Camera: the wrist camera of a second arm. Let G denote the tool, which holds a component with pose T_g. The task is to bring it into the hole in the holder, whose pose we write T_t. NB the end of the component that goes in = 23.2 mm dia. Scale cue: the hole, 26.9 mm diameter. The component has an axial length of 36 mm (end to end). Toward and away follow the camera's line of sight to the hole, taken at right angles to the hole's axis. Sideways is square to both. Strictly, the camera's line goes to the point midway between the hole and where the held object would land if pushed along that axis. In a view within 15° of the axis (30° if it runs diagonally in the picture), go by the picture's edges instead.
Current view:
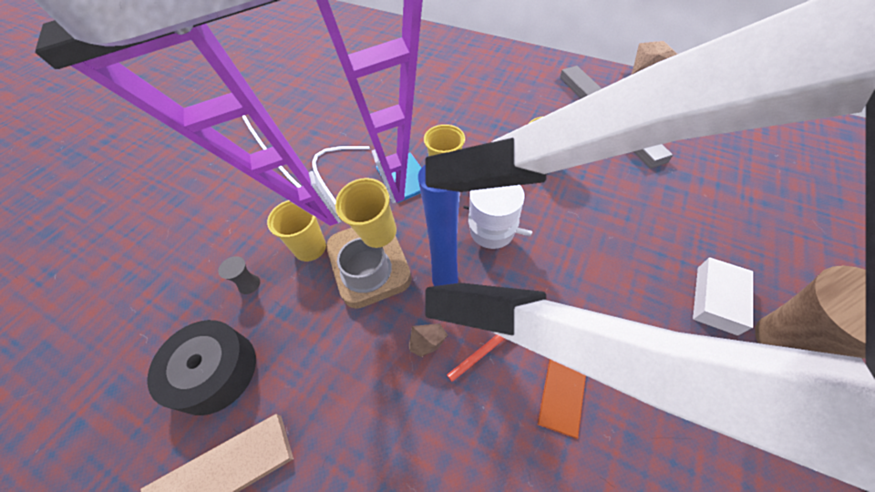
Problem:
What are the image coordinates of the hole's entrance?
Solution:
[360, 256]
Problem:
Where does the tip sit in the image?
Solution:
[378, 231]
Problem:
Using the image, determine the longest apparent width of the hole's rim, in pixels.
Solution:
44
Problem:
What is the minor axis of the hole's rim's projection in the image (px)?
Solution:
35
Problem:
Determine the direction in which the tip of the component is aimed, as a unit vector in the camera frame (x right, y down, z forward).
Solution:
[0.10, 0.45, 0.89]
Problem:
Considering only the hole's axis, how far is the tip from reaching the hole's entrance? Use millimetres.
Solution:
3.3 mm
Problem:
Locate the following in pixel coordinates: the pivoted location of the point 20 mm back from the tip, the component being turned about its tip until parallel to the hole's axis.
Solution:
[372, 211]
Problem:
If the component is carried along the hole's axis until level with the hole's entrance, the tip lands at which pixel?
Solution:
[379, 234]
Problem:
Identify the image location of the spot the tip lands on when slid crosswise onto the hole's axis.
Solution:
[359, 253]
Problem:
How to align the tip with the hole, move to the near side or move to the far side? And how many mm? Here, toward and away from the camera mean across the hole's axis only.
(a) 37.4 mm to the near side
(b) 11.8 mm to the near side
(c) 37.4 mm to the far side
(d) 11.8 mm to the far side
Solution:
b
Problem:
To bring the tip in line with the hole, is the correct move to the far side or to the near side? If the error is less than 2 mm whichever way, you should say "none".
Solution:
Near side
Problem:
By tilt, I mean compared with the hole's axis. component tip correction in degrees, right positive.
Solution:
-6
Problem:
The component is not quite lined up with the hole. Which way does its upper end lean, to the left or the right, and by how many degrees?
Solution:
To the left, 6°
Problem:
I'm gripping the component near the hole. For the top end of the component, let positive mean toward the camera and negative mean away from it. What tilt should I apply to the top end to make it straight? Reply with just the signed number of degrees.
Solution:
-5
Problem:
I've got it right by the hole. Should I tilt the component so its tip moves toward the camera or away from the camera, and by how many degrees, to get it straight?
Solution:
Tip toward the camera, 5°
